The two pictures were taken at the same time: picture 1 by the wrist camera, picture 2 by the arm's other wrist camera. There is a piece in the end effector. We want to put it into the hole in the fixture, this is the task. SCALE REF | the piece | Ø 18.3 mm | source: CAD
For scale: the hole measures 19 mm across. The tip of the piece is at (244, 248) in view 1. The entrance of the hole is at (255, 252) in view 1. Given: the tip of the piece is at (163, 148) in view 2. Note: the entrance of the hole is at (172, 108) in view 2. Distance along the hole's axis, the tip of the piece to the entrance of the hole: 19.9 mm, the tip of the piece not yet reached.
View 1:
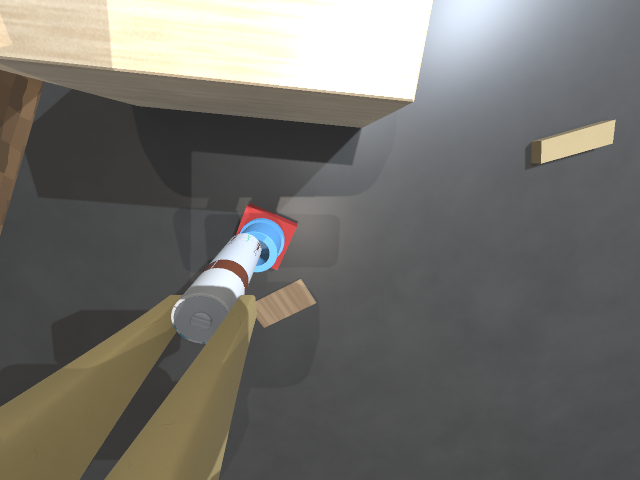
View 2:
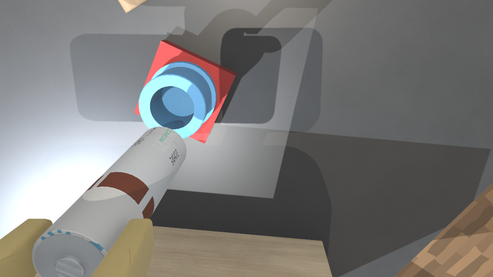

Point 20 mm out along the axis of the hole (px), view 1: (247, 266)
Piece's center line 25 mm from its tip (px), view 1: (233, 266)
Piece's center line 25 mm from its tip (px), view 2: (139, 179)
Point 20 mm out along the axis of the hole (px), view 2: (160, 121)
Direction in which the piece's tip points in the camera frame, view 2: [0.09, -0.36, 0.93]
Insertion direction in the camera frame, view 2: [0.03, -0.33, 0.94]
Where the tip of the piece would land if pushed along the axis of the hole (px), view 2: (174, 132)
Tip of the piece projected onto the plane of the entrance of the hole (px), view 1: (253, 237)

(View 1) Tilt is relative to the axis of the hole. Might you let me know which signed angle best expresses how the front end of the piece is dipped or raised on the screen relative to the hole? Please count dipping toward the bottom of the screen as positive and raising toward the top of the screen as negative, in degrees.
+1.8°

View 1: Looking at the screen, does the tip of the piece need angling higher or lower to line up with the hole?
Higher

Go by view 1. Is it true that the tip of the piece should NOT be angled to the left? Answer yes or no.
yes

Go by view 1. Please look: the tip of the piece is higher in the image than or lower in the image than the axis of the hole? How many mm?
Higher, 10.8 mm

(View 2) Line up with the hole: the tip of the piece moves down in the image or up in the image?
Up

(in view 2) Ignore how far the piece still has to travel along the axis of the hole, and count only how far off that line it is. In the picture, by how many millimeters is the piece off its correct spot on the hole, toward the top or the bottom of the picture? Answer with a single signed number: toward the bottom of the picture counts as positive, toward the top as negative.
+10.8 mm
